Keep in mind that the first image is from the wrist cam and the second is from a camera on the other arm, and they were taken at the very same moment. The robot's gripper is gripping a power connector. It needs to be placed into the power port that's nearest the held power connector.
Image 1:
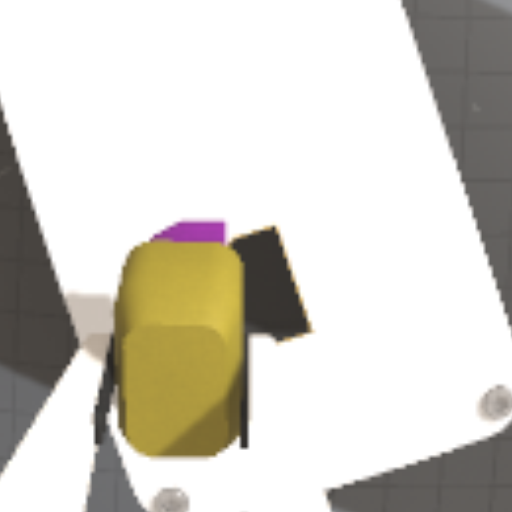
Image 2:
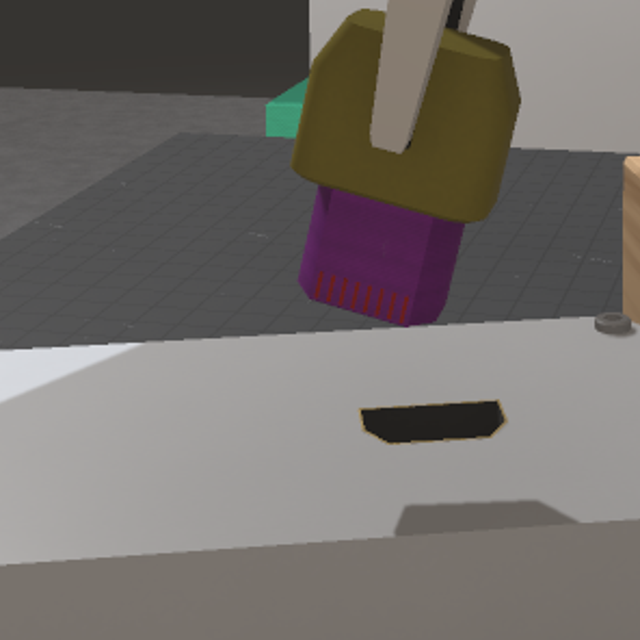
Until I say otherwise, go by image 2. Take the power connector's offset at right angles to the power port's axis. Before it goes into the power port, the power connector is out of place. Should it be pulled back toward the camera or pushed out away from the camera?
Pushed out

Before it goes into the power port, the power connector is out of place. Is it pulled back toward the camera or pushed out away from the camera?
Pulled back

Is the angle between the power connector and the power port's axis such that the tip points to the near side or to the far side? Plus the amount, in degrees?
Far side, 2°

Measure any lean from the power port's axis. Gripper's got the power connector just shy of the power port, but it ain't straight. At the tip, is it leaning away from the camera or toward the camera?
Away

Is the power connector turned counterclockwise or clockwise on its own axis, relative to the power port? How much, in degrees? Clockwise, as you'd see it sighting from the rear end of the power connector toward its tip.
Clockwise, 18°

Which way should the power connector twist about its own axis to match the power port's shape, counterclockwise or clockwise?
Counterclockwise

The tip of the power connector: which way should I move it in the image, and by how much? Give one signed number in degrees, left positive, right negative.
-14°
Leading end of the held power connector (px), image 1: (189, 275)
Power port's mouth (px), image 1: (259, 289)
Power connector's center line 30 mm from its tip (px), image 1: (178, 374)
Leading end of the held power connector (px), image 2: (367, 300)
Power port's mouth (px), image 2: (434, 422)
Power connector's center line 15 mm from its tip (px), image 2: (393, 187)
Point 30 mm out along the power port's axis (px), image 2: (430, 202)
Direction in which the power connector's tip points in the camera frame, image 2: [-0.22, 0.95, 0.21]
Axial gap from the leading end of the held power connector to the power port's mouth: 20.0 mm
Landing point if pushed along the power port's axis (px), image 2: (371, 450)
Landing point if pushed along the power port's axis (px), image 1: (198, 251)

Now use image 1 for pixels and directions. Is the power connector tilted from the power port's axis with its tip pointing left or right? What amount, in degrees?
Left, 1°

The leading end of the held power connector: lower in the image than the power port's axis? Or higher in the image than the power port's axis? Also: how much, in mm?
Higher, 6.3 mm

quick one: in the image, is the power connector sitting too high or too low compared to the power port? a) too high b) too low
a

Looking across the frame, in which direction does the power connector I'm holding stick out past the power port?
To the left.

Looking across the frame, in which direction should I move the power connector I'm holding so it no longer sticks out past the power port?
To the right.
